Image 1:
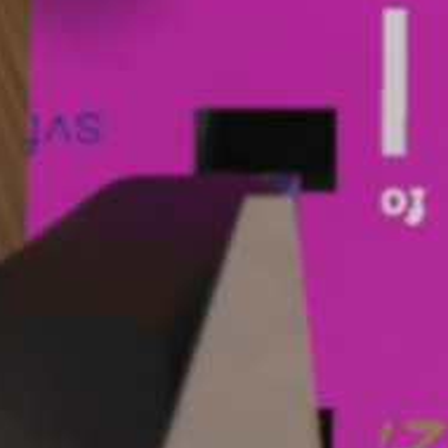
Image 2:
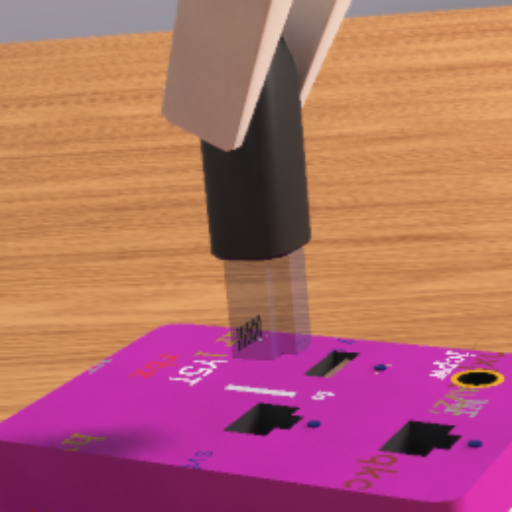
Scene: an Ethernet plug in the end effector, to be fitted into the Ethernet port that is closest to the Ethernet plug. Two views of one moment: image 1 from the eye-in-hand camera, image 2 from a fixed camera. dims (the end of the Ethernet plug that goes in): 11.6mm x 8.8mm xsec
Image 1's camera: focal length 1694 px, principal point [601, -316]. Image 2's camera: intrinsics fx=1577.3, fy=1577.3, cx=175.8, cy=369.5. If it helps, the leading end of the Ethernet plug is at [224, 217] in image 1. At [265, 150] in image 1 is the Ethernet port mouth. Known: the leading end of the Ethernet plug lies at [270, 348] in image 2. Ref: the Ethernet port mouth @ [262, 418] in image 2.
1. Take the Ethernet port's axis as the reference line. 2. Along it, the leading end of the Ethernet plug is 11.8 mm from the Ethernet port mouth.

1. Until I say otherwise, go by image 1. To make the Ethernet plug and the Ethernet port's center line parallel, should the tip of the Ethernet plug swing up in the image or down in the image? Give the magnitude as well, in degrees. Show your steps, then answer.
Tip at [224, 217]
30 mm back along its center line: [136, 318]
If it were straight, that would be at [121, 337]
The difference has a component of 19.3 px up in the image
At about 17.04 px/mm, that's 19.3 / 17.04 = 1.1 mm
Its rear end leans asin(1.1 / 30) = 2° that way, so its tip points down in the image
So: 2 deg up
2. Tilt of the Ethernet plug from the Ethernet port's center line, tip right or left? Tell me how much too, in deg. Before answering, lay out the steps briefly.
Tip at [224, 217]
30 mm back along its center line: [136, 318]
If it were straight, that would be at [121, 337]
The difference has a component of 14.4 px right
At about 16.7 px/mm, that's 14.4 / 16.7 = 0.9 mm
Its rear end leans asin(0.9 / 30) = 2° that way, so its tip points left
So: 2 deg left
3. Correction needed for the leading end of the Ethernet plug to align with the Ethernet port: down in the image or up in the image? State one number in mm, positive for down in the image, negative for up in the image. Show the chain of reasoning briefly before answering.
Tip at [224, 217], Ethernet port at [265, 150]
Gap along the axis ≈ 11.8 mm
Pushed straight in, it lands at [252, 183]
Its miss has a component of 33.0 px down in the image
Scale that way ≈ 12.01 px/mm
Offset = 33.0 / 12.01 = 2.7 mm
So: -2.7
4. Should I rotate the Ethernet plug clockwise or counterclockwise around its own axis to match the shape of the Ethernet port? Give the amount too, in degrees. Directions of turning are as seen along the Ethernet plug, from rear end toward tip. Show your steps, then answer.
Across its tip, its midline runs from [148, 218] to [299, 216]
Matched to the Ethernet port, that would run from [148, 218] to [299, 216]
So it's rolled about 0°
So: 0 deg
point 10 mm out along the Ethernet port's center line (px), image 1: [242, 176]
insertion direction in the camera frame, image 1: [-0.02, 0.07, 1.00]
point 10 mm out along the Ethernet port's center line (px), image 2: [257, 356]
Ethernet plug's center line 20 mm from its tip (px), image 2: [259, 215]
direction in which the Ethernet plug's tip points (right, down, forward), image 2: [0.10, 0.95, 0.29]
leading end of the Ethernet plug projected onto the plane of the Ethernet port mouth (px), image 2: [275, 423]
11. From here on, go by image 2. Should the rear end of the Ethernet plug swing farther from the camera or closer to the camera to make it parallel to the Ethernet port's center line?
closer
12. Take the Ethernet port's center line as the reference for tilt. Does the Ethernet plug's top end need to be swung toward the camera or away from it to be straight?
The top end needs to be swung toward the camera.
